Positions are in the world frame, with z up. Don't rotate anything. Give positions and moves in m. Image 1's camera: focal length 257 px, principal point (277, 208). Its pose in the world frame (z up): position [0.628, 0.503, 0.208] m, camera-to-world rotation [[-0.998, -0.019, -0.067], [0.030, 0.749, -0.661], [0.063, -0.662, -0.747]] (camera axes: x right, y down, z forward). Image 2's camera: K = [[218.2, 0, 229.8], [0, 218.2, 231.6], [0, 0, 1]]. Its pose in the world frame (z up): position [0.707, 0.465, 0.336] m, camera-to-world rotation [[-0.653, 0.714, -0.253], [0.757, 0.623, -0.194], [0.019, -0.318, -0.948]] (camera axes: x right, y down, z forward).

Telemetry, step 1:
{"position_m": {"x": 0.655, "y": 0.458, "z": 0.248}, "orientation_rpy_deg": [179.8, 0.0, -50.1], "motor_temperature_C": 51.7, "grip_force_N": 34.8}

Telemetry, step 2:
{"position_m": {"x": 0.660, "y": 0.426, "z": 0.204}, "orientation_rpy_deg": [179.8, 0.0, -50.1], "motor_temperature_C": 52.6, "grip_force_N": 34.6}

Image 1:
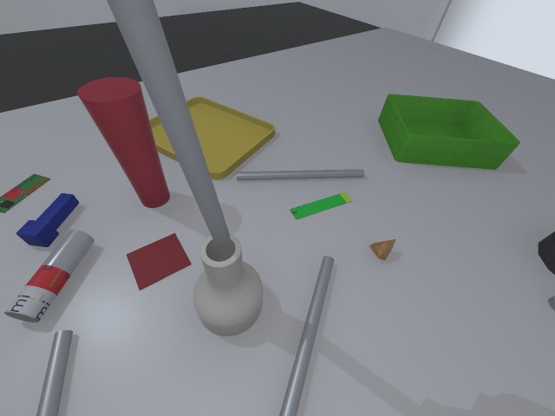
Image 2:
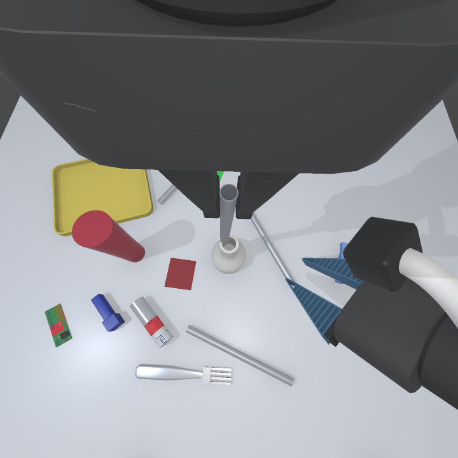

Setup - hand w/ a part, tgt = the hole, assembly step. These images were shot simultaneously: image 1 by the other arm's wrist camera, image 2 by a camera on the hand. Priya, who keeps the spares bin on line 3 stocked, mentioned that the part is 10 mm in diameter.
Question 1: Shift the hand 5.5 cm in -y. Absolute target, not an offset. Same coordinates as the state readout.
{"x": 0.660, "y": 0.371, "z": 0.204}
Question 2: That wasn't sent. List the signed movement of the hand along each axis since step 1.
{"x": 0.005, "y": -0.032, "z": -0.044}
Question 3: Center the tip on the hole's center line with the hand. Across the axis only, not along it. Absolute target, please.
{"x": 0.660, "y": 0.434, "z": 0.204}
